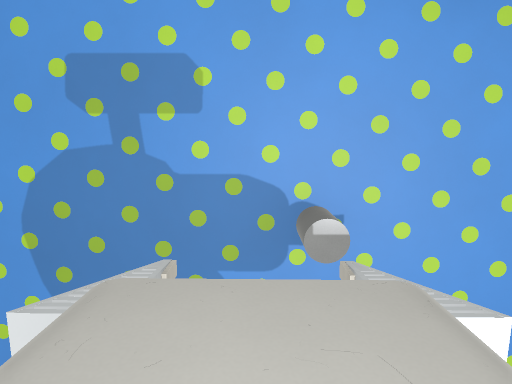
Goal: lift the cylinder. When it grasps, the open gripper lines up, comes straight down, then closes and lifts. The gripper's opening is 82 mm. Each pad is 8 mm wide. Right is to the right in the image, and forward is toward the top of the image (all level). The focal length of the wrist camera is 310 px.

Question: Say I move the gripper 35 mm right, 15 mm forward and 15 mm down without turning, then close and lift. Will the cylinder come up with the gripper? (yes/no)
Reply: yes

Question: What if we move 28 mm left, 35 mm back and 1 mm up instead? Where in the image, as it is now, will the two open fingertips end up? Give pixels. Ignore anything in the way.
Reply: (126, 332) and (283, 333)

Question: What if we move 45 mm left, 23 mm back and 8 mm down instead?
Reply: (99, 302) and (250, 303)
